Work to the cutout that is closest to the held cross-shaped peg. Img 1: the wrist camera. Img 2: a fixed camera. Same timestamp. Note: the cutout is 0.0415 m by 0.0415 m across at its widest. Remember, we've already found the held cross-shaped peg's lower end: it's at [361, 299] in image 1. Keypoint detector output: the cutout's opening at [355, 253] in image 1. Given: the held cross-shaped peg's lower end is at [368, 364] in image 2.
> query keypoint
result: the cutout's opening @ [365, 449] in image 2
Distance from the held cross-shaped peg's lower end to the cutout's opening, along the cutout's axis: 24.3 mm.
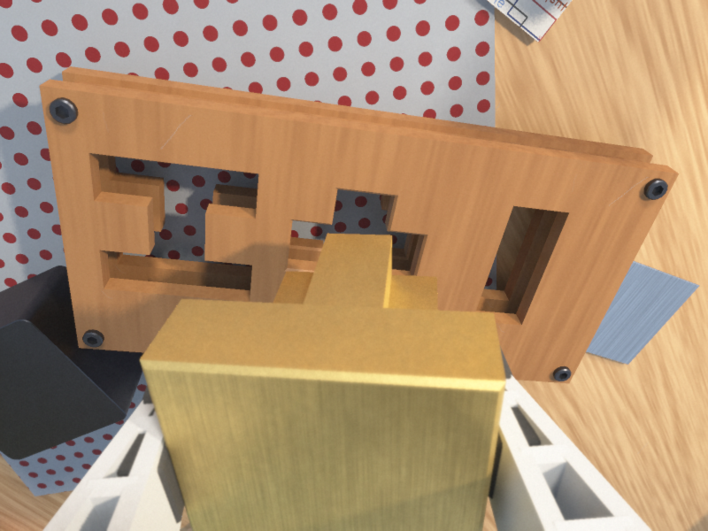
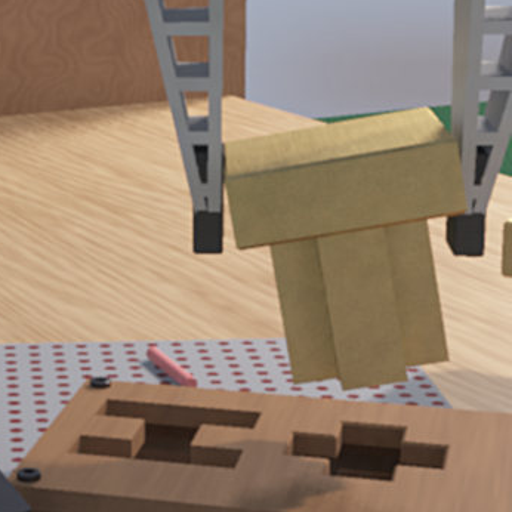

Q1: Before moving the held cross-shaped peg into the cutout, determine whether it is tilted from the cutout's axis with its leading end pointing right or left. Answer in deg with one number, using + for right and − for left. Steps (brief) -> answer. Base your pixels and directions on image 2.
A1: Leading end at [368, 364]
50 mm back along its center line: [338, 183]
If it were straight, that would be at [374, 182]
The difference has a component of 35.7 px left
At about 3.89 px/mm, that's 35.7 / 3.89 = 9.2 mm
Its tail end leans asin(9.2 / 50) = 11° that way, so its leading end points right
Answer: 11
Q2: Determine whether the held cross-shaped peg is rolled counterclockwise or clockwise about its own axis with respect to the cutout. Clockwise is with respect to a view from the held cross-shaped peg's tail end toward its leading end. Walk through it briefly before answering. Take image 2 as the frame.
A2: Across its leading end, its midline runs from [291, 376] to [445, 352]
Matched to the cutout, that would run from [292, 372] to [446, 356]
So it's rolled about 11° counterclockwise
Answer: counterclockwise
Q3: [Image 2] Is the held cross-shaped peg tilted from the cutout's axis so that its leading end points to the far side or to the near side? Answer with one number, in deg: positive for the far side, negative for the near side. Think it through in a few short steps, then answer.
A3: If it were straight, the held cross-shaped peg would be seen about 72° from end-on
It's seen about 74° from end-on
Its tail end leans 74 - 72 = 2° to the far side, so its leading end points to the near side
Answer: -2
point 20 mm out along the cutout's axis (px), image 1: [360, 290]
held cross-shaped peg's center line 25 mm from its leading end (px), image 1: [350, 358]
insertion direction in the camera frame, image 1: [-0.07, -0.55, 0.84]
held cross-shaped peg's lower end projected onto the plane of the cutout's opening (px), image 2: [365, 450]
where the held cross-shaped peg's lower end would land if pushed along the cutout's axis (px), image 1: [355, 253]
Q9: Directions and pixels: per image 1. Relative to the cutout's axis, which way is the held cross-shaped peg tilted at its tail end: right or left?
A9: left
